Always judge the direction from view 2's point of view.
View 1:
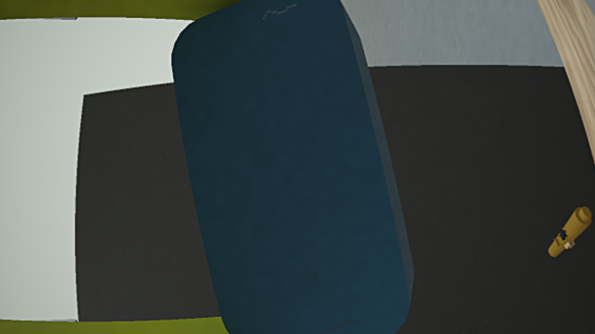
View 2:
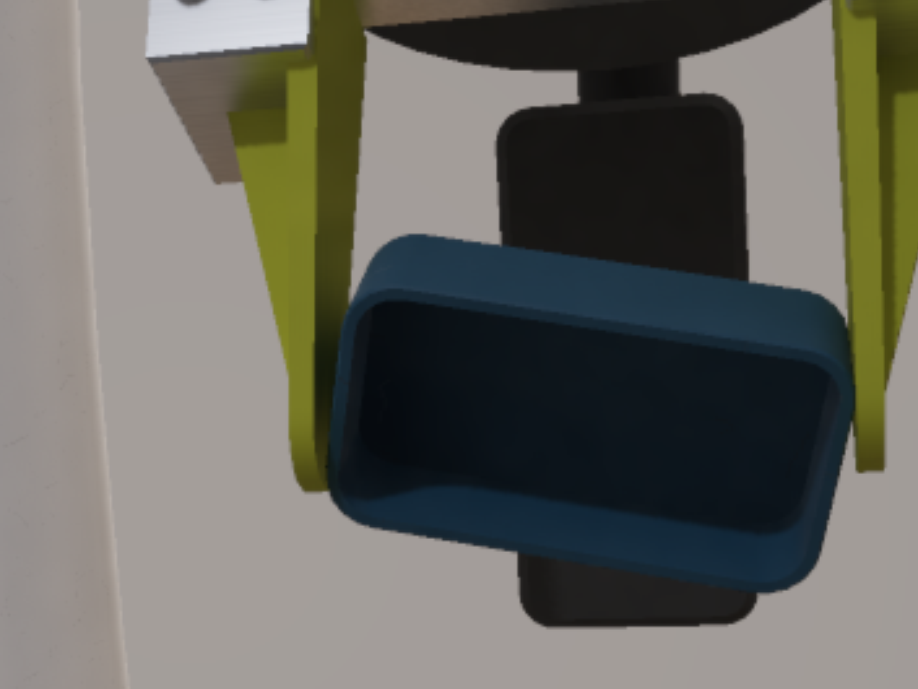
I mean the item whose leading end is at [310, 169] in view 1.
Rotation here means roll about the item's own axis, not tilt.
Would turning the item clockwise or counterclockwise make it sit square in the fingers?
counterclockwise
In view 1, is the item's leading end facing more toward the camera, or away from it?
away
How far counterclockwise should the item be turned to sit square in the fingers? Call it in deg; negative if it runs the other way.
13
